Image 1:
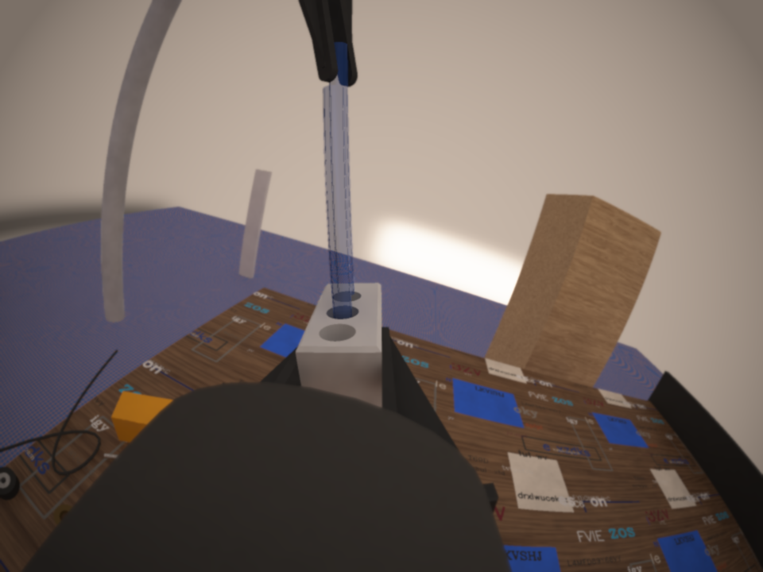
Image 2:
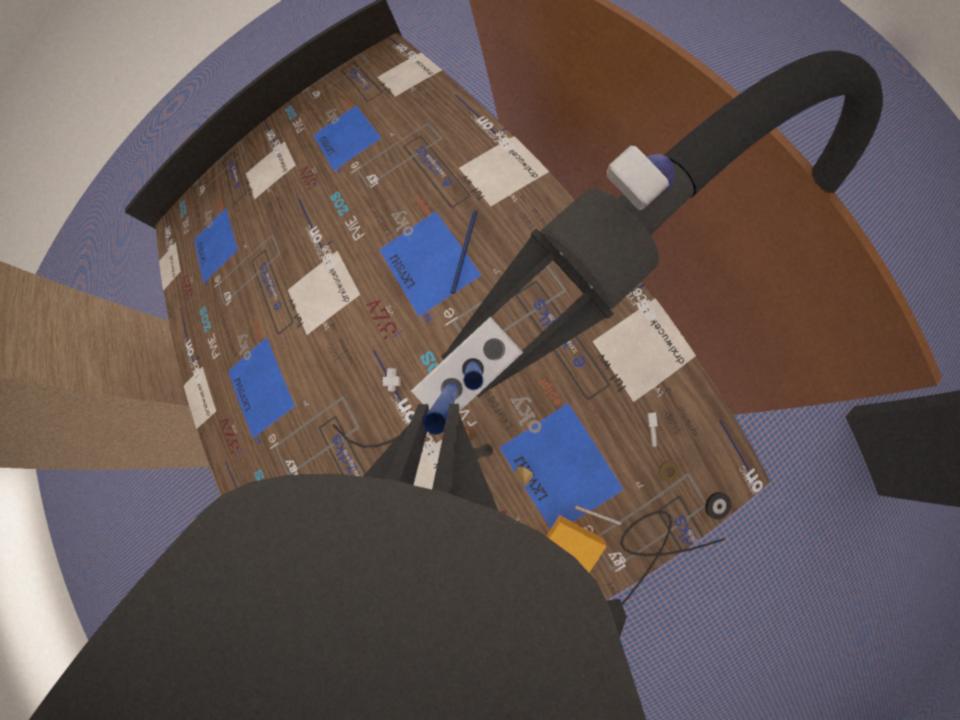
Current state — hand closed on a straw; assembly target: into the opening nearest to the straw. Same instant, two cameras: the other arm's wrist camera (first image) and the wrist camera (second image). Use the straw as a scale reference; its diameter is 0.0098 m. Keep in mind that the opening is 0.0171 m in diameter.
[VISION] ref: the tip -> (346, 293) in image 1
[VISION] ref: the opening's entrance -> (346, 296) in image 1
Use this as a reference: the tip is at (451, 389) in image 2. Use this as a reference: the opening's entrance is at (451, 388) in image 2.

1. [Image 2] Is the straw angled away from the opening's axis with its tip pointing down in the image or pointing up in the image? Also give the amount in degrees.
0.0 degrees

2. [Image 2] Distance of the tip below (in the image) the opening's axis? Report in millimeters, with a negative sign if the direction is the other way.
0.1
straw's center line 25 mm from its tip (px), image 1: (343, 251)
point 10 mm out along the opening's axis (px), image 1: (345, 280)
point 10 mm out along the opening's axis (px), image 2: (450, 390)
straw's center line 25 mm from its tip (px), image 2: (450, 392)
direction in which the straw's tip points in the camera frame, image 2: [-0.02, -0.02, 1.00]
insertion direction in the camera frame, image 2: [-0.02, -0.02, 1.00]
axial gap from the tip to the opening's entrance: 1.9 mm
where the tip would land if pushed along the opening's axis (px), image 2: (451, 389)
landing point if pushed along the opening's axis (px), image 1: (346, 296)
